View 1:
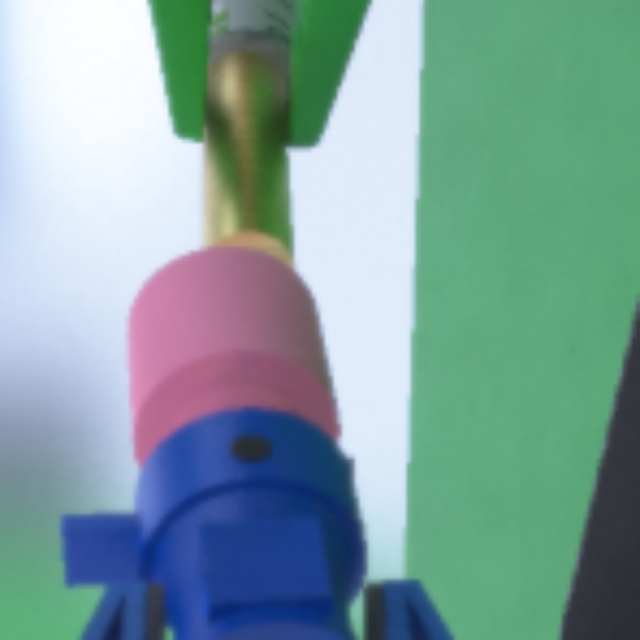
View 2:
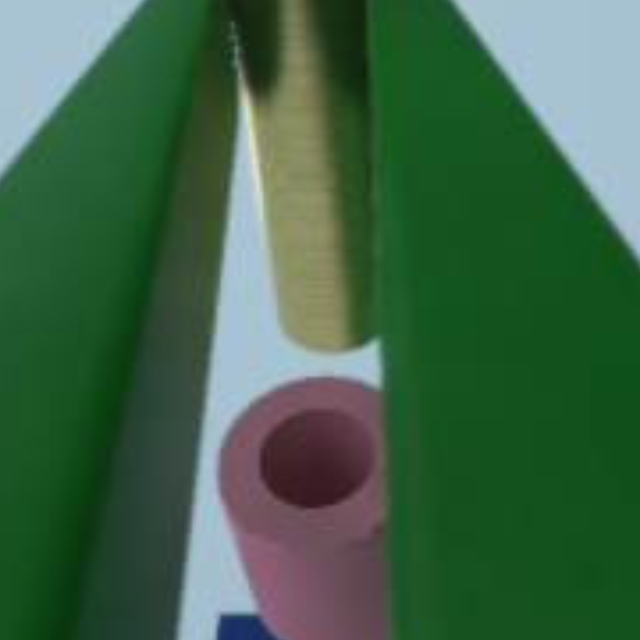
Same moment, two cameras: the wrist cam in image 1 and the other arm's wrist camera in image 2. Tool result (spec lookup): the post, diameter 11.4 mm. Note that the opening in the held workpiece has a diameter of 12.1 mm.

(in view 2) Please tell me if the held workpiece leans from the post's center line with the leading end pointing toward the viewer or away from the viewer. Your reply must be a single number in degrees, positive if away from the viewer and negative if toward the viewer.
0.9
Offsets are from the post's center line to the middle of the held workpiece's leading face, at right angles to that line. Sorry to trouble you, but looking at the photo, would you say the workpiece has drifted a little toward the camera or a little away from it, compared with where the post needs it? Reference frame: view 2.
toward
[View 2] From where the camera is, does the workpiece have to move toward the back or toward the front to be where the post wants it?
back
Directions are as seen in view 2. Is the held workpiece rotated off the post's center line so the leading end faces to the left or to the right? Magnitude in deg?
left, 3.9°
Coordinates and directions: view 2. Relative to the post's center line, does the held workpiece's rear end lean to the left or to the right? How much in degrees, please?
right, 3.9°
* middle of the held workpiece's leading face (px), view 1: (223, 329)
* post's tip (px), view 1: (248, 273)
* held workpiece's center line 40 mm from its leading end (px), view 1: (254, 566)
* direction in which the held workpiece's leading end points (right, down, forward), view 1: [-0.09, -0.68, 0.73]
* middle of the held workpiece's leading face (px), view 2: (316, 456)
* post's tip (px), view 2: (334, 308)
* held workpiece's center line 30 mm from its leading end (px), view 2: (356, 618)
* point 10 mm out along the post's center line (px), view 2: (342, 376)
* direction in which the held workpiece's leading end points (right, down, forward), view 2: [-0.19, -0.82, -0.54]
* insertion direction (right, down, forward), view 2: [-0.12, -0.82, -0.56]
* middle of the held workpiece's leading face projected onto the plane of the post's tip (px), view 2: (300, 339)
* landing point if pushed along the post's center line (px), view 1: (222, 244)
